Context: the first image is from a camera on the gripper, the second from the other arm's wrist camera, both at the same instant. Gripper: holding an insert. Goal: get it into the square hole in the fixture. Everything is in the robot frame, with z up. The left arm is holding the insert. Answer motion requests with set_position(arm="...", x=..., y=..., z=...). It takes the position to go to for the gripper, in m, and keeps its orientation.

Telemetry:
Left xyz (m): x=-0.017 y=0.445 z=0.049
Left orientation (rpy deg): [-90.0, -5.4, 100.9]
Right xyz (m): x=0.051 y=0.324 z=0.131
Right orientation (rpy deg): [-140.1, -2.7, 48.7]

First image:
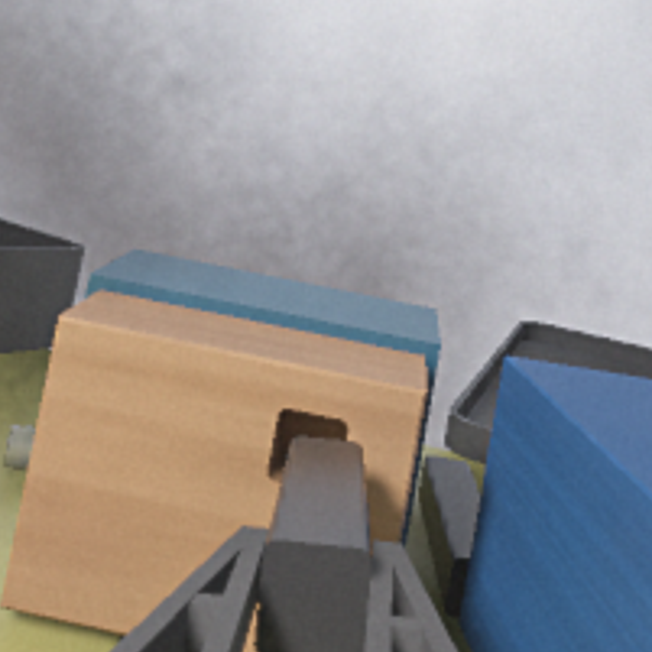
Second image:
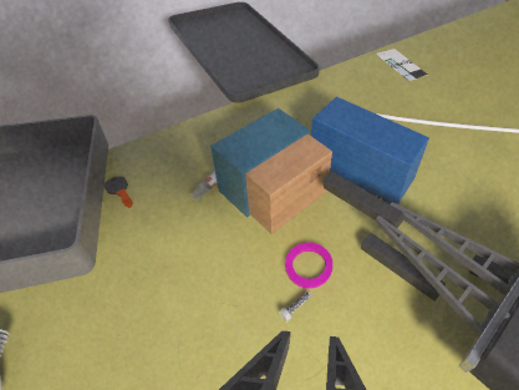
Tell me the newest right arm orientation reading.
[-140.1, -2.7, 48.7]
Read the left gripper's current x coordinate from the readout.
-0.017
